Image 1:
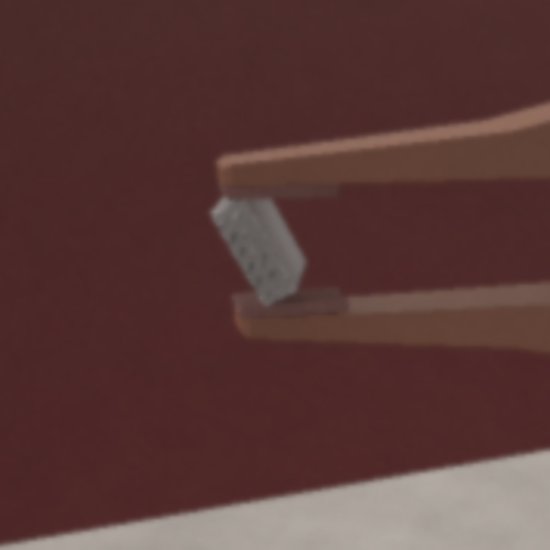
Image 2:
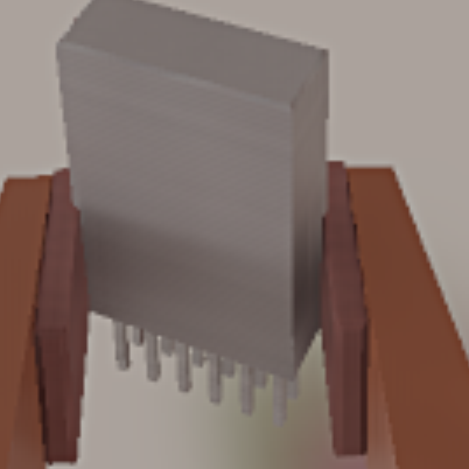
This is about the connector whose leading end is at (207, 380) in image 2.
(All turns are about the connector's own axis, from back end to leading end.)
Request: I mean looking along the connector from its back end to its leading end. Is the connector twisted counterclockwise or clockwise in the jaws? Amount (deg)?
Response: 25° clockwise
